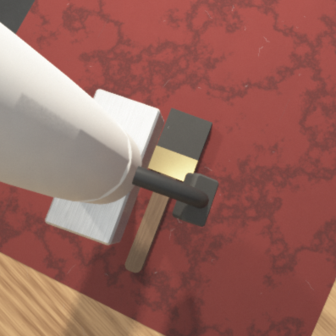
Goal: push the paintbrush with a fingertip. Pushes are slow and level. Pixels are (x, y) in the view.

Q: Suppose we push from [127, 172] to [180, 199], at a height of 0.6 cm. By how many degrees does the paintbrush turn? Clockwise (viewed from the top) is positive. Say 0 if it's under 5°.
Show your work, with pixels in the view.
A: In the view, it goes mostly right.
The center of mass is at [169, 175].
The push's line passes below the center of mass.
Pushing right, below the center of mass, turns it counterclockwise.
Answer: -24
